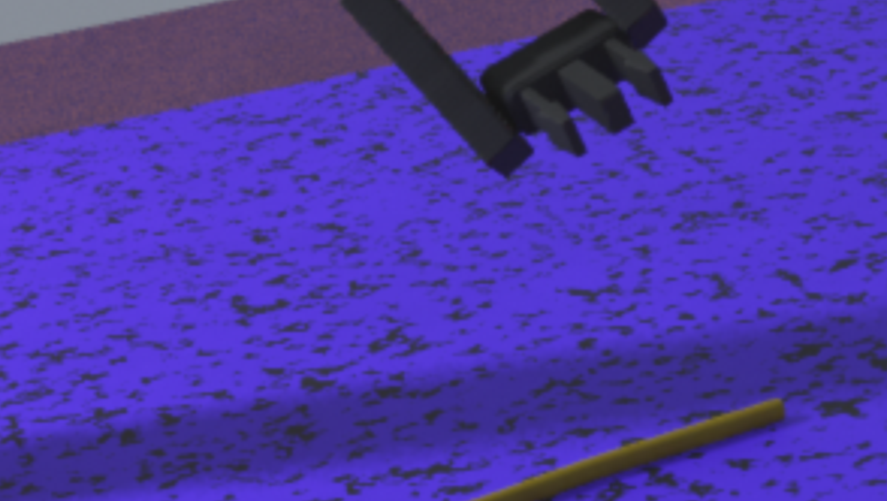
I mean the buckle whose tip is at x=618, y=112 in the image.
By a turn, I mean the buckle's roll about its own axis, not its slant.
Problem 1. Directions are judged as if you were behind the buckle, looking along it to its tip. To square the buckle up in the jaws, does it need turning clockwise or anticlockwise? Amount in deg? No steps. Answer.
16.6° clockwise
